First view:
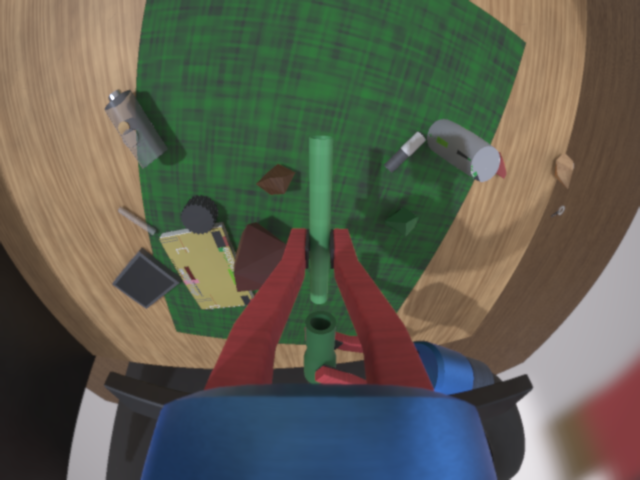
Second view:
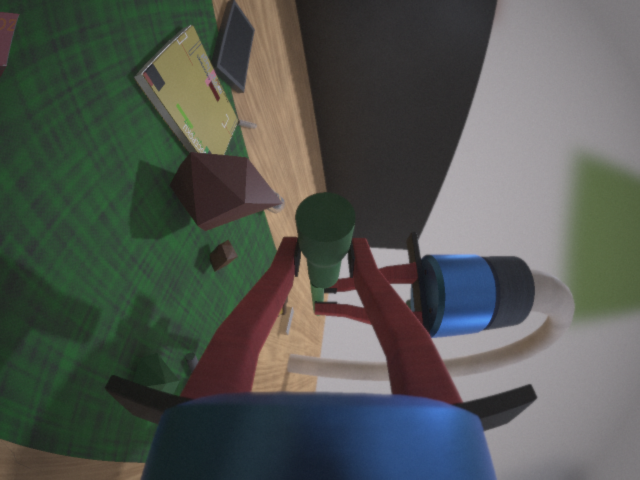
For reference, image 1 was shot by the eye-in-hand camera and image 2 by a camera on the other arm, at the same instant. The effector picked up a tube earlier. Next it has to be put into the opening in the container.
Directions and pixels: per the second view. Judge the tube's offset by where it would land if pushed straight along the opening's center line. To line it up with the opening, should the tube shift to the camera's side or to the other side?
the camera's side

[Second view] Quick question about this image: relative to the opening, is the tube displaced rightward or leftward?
It's displaced leftward.

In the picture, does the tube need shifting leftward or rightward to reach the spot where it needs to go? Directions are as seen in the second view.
It needs shifting rightward.

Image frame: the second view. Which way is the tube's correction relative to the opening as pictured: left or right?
Right
